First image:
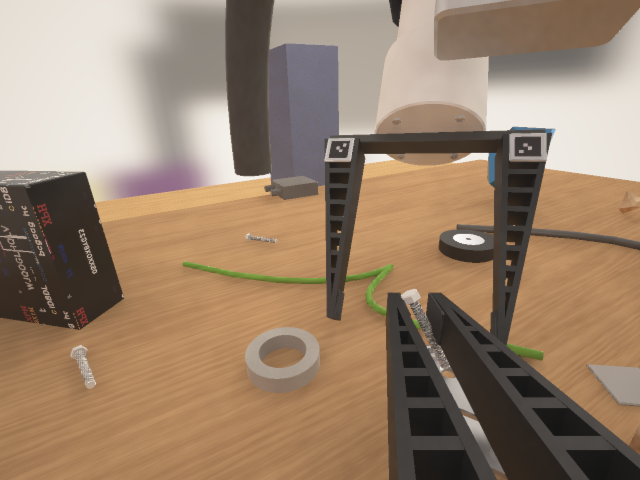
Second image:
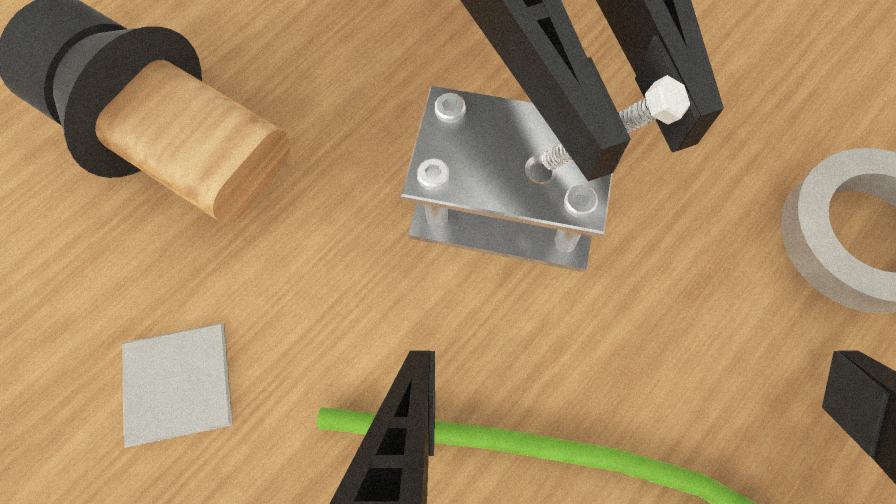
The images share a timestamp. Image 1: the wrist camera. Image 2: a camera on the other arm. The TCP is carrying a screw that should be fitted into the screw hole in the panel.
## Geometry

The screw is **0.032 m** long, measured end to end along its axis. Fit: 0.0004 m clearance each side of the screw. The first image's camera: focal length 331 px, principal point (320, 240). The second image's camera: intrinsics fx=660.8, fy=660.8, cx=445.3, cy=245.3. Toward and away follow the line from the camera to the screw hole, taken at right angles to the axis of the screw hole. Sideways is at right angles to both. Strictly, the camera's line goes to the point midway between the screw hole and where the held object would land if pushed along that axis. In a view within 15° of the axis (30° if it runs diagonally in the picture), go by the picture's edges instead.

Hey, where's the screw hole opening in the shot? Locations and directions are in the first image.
(448, 371)
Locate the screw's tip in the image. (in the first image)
(446, 365)
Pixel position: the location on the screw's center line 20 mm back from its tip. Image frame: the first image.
(422, 320)
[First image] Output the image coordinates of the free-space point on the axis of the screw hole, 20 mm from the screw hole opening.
(455, 329)
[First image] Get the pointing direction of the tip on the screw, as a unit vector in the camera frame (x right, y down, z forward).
[0.47, 0.88, 0.06]
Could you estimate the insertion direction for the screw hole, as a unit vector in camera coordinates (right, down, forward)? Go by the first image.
[0.03, 0.92, 0.39]
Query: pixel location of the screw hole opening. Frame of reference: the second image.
(541, 169)
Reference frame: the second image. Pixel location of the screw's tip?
(549, 160)
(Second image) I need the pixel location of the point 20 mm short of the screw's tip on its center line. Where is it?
(621, 123)
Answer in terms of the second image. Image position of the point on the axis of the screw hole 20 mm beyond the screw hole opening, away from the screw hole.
(554, 113)
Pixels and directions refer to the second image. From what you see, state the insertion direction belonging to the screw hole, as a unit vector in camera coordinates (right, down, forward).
[0.03, 0.37, 0.93]
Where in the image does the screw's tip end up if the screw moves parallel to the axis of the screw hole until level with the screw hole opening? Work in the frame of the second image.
(547, 167)
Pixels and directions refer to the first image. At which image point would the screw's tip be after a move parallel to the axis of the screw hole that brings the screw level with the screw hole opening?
(445, 371)
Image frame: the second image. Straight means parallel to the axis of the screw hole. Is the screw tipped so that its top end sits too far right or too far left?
right
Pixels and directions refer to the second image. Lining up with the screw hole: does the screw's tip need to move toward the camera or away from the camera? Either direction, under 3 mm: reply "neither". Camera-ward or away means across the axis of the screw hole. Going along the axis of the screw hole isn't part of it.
neither
